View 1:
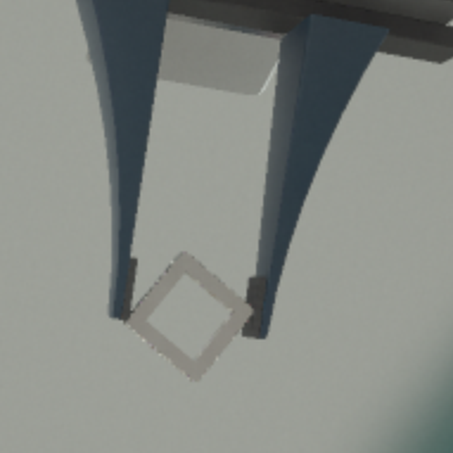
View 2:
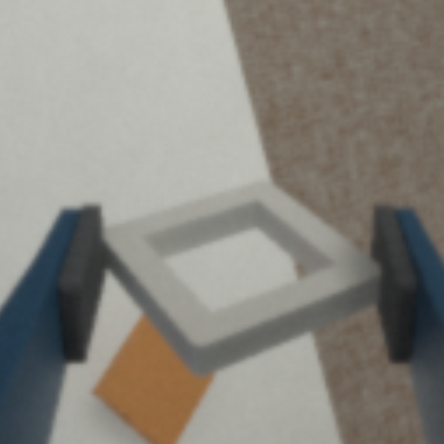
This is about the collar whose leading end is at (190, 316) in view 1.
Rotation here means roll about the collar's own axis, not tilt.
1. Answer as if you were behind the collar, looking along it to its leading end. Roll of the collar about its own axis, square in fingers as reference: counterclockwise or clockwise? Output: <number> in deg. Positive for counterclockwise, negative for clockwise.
32
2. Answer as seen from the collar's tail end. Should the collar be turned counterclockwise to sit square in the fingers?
No
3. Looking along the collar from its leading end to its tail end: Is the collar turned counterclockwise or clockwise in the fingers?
Clockwise
